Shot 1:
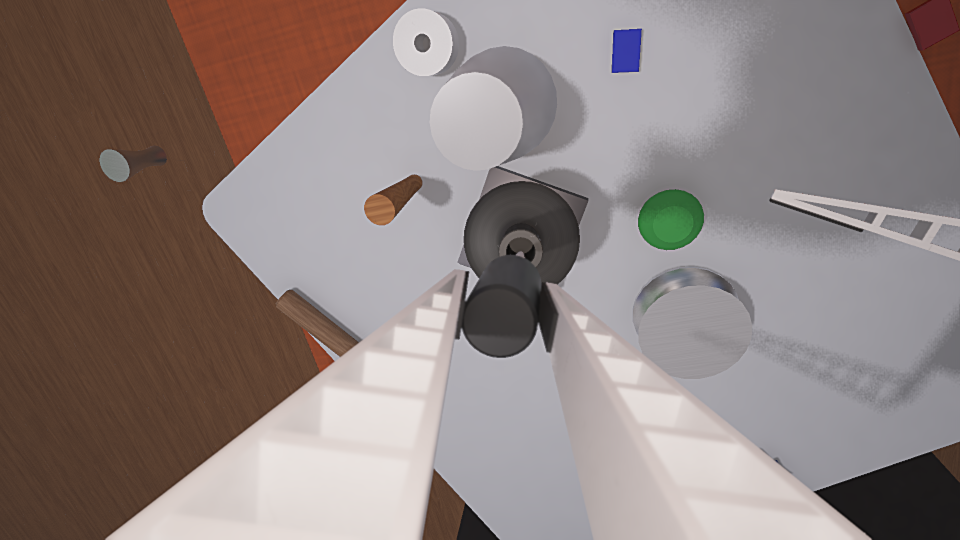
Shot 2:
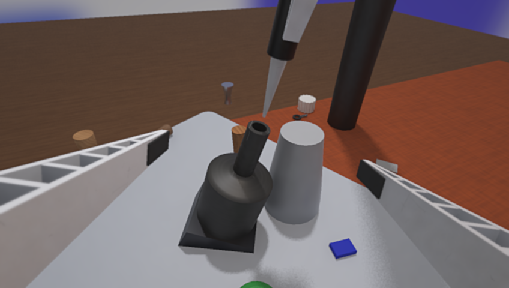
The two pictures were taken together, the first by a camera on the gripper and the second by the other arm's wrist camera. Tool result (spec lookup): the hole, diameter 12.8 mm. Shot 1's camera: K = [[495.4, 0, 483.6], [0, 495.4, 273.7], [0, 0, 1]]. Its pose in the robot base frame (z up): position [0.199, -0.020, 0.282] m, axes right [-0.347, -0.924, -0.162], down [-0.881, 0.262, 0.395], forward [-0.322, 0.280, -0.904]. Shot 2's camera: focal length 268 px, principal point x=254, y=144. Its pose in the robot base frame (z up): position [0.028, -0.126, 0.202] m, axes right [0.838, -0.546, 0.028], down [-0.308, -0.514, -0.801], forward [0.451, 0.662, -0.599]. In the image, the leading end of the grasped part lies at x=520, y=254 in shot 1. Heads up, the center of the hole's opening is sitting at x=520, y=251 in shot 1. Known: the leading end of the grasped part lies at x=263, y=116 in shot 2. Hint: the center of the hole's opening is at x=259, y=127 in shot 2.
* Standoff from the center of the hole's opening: 11 mm
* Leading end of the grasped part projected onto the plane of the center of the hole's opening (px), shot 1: x=520, y=251
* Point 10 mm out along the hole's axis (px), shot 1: x=520, y=254
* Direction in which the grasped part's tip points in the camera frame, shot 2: [-0.20, 0.79, 0.58]
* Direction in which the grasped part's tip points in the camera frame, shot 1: [0.13, -0.23, 0.96]
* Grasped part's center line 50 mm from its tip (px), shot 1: x=510, y=284
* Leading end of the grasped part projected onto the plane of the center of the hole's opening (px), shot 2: x=259, y=127

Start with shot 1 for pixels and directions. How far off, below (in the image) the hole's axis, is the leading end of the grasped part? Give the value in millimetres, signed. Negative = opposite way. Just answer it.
0

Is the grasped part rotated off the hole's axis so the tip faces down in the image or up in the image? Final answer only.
Up

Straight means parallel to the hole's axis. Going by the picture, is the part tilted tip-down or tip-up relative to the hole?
tip-up
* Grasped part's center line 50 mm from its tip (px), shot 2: x=280, y=53

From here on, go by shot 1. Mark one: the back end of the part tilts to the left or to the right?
left
